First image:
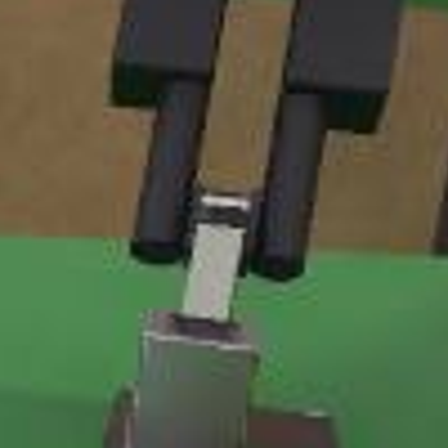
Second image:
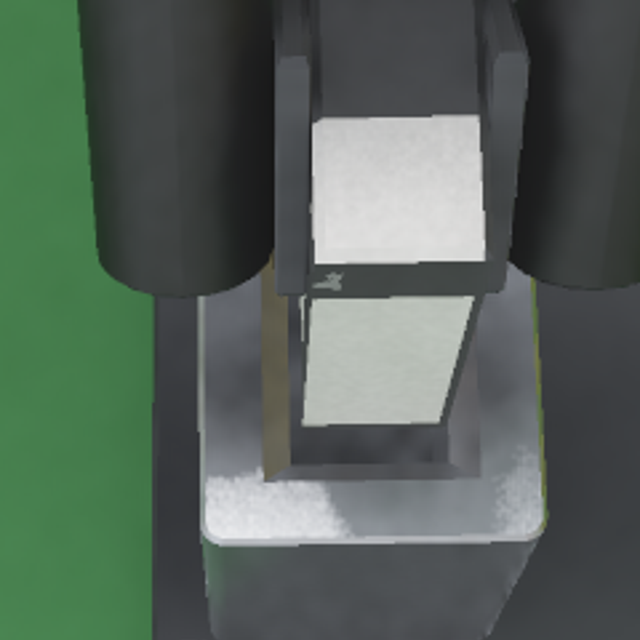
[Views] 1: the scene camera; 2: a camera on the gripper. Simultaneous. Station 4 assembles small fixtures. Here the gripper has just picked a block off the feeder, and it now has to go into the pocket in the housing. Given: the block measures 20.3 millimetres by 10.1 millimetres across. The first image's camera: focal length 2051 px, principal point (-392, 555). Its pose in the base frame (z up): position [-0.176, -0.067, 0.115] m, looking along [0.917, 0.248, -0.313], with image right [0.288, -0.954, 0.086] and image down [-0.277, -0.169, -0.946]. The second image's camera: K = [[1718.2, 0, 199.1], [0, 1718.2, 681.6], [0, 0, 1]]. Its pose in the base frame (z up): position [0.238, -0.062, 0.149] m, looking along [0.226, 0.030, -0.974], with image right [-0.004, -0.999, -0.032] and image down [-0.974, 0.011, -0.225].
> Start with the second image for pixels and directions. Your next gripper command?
It's lined up and straight, so guide it straight in.

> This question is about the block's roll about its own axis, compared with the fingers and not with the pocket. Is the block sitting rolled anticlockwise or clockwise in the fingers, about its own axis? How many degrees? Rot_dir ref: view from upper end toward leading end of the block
0.0°
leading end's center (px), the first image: (205, 316)
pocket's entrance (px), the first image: (203, 327)
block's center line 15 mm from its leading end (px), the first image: (217, 249)
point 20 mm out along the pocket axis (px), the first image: (219, 237)
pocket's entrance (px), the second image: (367, 314)
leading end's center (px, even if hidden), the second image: (369, 299)
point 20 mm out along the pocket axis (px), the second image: (388, 174)
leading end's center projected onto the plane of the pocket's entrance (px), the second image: (367, 314)
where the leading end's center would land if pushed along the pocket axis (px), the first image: (203, 327)
